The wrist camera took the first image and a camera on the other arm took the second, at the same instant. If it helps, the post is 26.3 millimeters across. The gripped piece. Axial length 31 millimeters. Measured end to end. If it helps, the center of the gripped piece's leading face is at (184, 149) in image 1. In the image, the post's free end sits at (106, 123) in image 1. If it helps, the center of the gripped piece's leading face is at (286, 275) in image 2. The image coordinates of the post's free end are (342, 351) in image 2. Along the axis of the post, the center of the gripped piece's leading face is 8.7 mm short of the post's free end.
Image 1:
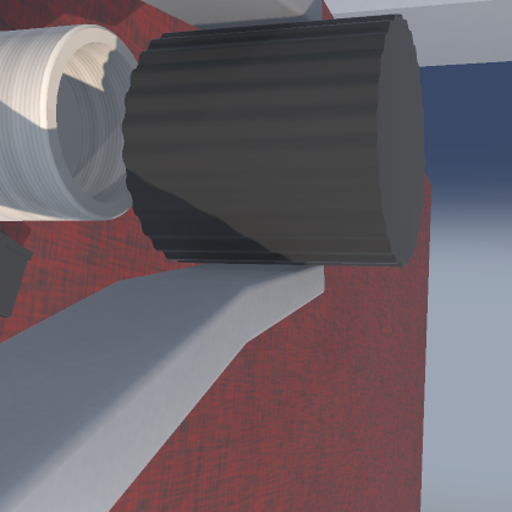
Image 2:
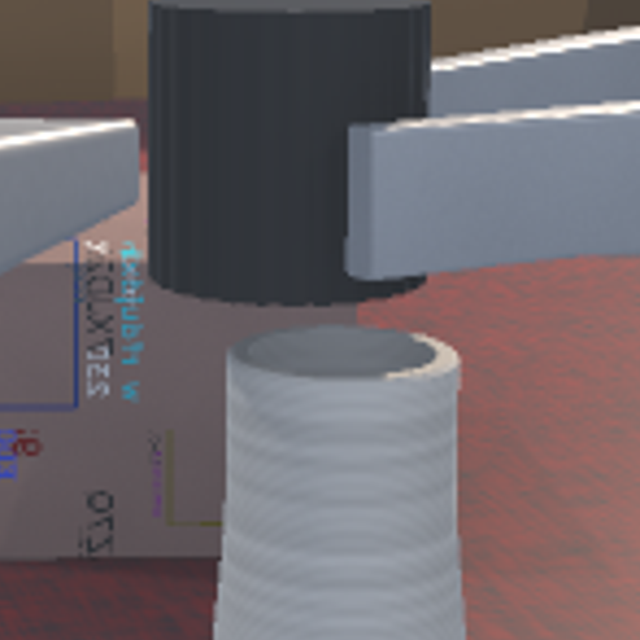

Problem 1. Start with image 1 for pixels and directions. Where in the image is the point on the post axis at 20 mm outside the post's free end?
(243, 117)

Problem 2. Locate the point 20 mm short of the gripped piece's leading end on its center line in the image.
(321, 144)

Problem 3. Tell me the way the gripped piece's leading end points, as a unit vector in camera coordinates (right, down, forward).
[-0.96, 0.00, 0.29]

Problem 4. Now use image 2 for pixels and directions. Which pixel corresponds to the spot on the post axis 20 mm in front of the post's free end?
(344, 177)

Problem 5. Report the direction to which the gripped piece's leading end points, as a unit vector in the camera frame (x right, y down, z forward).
[0.00, 0.99, 0.13]

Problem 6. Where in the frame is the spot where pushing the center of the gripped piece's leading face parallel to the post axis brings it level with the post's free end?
(286, 351)

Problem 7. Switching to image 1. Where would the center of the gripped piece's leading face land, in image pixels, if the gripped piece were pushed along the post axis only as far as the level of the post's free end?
(129, 150)
